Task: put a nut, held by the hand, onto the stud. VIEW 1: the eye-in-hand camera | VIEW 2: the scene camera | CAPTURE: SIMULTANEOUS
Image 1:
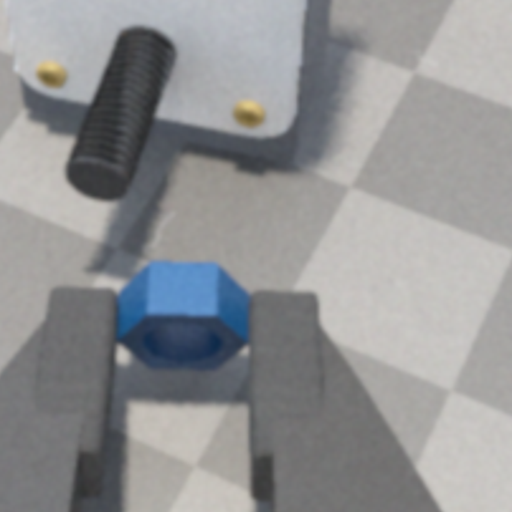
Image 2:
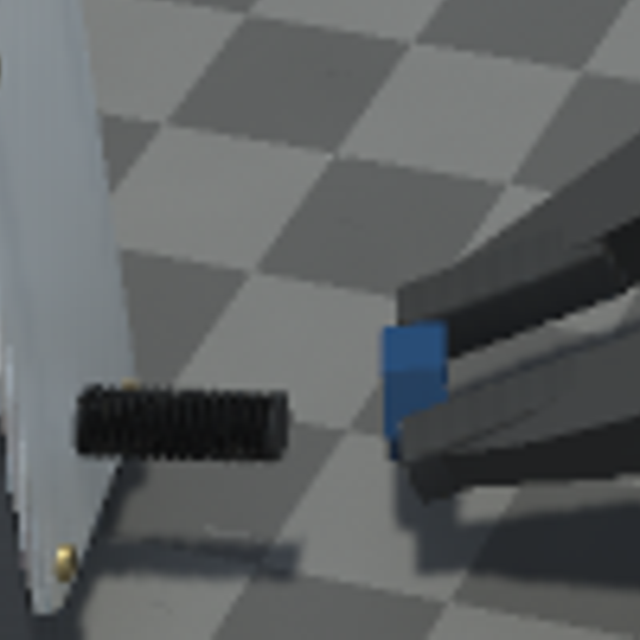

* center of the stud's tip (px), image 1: [95, 181]
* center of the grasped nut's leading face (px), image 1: [184, 290]
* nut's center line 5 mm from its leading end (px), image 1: [183, 328]
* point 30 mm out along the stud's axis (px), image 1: [9, 407]
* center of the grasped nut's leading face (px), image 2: [384, 394]
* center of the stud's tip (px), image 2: [281, 427]
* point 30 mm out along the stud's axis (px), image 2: [556, 435]
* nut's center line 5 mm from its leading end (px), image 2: [430, 390]
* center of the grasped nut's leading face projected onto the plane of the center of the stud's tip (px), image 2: [313, 392]
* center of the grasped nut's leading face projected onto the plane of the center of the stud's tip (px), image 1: [201, 234]
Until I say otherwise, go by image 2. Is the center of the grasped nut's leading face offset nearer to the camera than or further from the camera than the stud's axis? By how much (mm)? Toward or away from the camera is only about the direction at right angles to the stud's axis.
13 mm further
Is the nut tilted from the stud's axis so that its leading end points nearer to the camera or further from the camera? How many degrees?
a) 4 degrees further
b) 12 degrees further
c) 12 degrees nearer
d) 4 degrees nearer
c
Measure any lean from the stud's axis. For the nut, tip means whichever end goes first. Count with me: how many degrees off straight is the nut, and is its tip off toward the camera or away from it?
12 degrees, toward the camera.
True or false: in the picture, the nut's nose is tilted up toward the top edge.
False
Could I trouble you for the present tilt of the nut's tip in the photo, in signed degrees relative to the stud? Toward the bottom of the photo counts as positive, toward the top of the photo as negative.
+7°
